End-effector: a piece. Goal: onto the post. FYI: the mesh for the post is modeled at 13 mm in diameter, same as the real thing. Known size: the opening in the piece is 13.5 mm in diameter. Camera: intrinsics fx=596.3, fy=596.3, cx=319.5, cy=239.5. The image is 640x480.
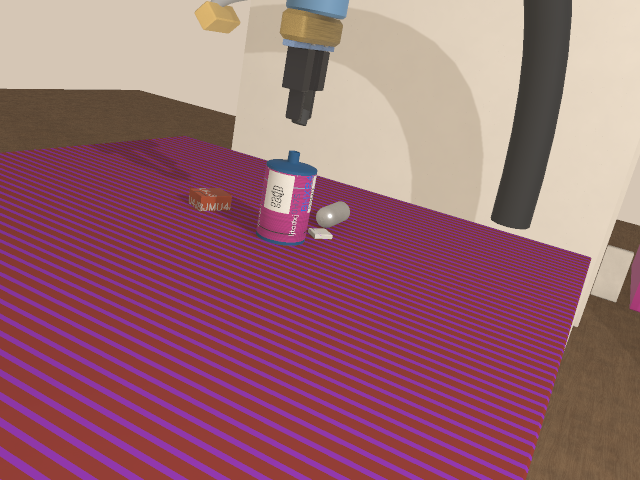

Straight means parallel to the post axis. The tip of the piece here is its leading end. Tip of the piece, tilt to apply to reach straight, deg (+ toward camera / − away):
-15°
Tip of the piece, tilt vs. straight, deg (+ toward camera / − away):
15°
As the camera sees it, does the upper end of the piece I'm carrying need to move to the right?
No
